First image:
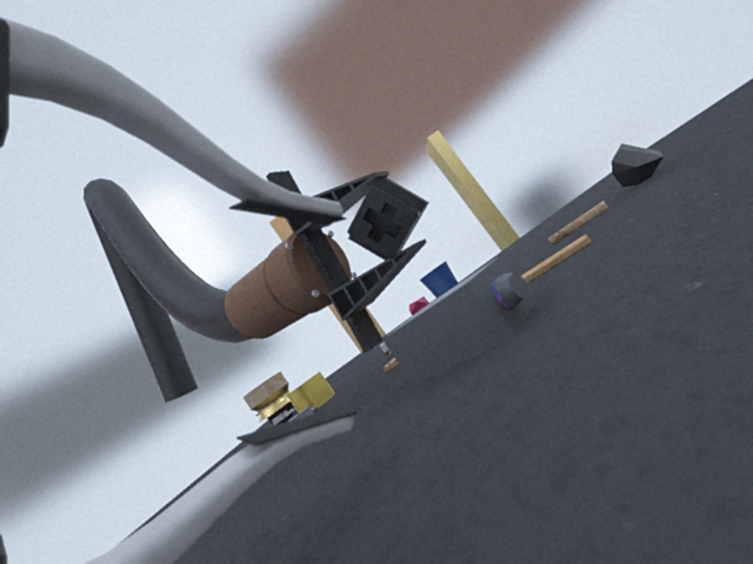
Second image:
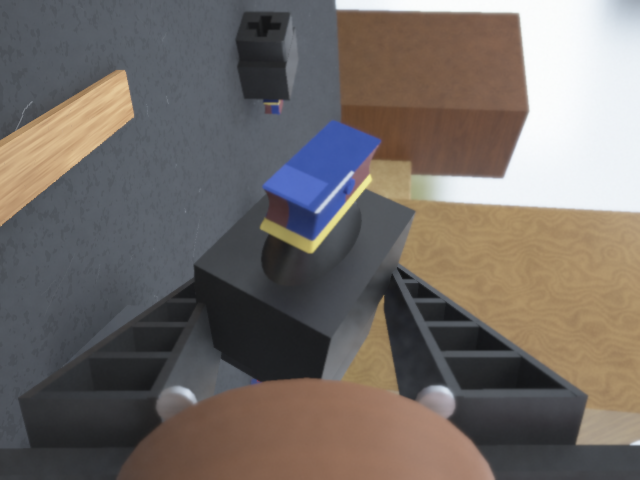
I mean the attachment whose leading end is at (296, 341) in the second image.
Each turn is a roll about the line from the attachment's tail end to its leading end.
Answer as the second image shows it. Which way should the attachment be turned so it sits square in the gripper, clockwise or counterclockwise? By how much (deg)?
counterclockwise, 30 degrees
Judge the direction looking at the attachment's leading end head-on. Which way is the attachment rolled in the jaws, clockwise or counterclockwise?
counterclockwise
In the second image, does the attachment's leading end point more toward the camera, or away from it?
away
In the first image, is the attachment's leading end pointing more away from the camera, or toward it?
toward
